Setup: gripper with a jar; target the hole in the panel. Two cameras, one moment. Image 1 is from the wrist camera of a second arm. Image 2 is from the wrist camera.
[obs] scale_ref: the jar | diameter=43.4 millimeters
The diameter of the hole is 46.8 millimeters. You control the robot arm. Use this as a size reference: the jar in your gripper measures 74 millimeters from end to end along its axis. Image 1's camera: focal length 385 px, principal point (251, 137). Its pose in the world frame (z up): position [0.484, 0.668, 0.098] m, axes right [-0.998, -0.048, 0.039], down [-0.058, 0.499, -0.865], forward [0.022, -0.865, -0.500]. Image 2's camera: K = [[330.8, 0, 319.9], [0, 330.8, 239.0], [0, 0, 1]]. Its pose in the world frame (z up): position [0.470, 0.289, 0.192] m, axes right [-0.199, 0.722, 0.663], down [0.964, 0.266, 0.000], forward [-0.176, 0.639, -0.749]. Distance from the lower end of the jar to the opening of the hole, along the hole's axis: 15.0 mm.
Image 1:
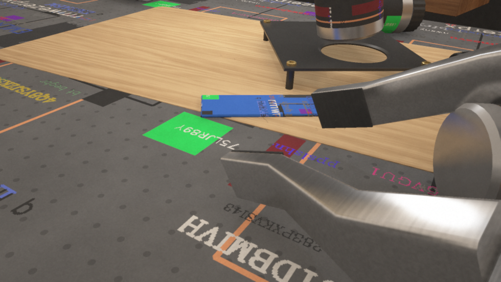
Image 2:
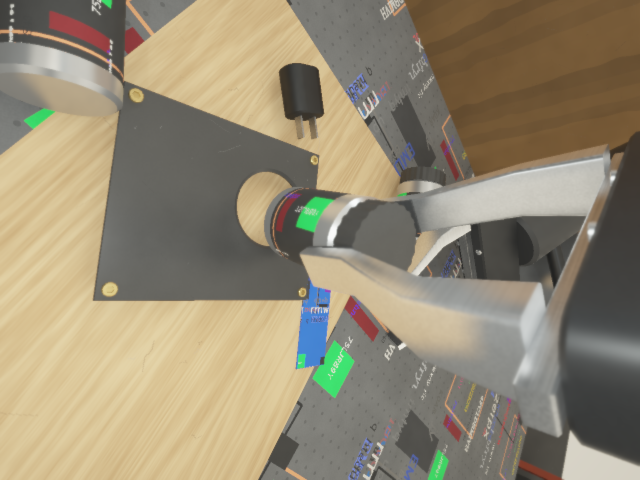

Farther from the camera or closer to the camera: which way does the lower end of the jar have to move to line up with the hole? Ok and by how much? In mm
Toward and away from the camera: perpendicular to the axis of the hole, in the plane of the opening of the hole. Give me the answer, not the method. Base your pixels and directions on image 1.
Farther, 9.8 mm

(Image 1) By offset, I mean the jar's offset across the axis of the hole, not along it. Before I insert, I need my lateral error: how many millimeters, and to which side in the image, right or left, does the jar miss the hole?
4.9 mm, left

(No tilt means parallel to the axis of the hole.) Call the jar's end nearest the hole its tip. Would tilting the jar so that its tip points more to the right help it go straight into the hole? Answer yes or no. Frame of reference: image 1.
no

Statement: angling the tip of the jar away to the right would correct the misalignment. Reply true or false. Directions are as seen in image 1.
false
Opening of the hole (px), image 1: (353, 51)
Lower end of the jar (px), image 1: (349, 32)
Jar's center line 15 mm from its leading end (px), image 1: (348, 10)
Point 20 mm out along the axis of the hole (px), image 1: (358, 22)
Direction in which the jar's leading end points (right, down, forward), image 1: [0.17, 0.86, 0.48]
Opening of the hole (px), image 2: (271, 209)
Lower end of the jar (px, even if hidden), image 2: (294, 222)
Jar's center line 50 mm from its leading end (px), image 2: (349, 238)
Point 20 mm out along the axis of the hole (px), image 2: (290, 206)
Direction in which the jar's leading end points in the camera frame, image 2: [-0.60, -0.20, 0.78]
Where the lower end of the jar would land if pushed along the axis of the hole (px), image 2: (280, 223)
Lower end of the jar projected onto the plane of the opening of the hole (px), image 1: (346, 54)

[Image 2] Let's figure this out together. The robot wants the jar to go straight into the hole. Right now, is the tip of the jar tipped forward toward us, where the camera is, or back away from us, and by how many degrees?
Back away from us, 5 degrees.

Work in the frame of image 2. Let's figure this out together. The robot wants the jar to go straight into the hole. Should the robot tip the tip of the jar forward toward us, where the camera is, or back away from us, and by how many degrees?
Forward toward us, 5 degrees.
